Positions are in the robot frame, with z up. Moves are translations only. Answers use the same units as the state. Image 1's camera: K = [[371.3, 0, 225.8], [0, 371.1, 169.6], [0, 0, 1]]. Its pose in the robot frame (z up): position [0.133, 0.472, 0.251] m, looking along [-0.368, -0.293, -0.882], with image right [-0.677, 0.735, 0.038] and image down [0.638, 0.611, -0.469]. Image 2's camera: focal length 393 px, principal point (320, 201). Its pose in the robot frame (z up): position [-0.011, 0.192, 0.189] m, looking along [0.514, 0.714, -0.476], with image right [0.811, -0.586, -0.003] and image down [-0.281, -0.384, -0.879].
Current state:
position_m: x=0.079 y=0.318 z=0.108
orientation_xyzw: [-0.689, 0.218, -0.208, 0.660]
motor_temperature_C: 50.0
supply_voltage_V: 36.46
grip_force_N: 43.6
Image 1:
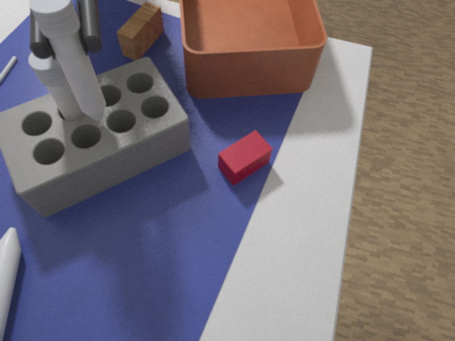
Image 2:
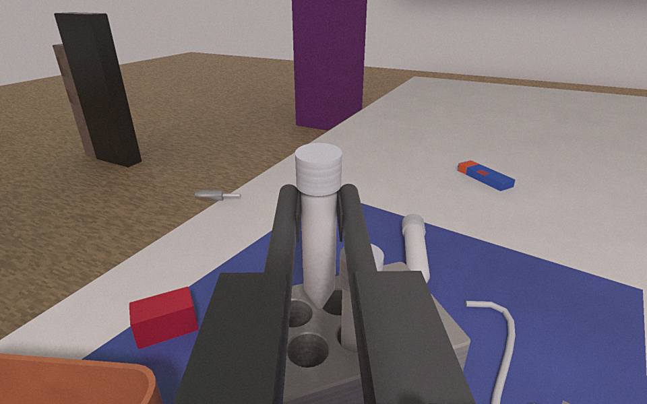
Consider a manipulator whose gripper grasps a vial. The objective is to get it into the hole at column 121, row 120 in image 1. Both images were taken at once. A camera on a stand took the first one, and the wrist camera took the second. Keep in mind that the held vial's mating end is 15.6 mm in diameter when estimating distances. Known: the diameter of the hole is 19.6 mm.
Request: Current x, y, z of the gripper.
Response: x=0.079 y=0.318 z=0.108
